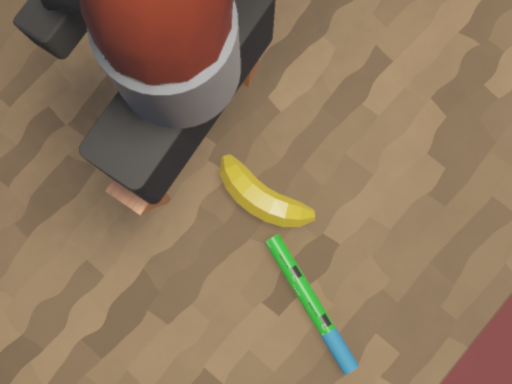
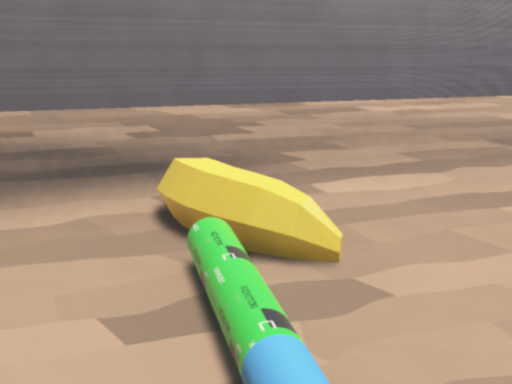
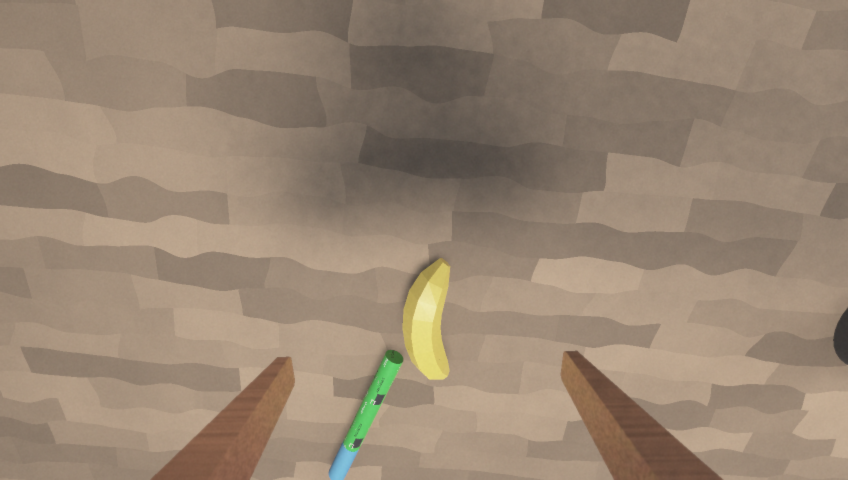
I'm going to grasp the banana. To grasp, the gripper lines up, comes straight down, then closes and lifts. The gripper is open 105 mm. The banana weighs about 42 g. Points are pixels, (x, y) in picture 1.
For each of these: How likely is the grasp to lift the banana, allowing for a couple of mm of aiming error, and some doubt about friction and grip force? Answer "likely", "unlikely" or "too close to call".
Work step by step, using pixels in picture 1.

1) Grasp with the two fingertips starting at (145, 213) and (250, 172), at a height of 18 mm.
Way in: clear.
The fingers overlap it by 6 mm from their tips.
They meet a corner or a slope.
That's too steep for friction to hold.
Answer: unlikely
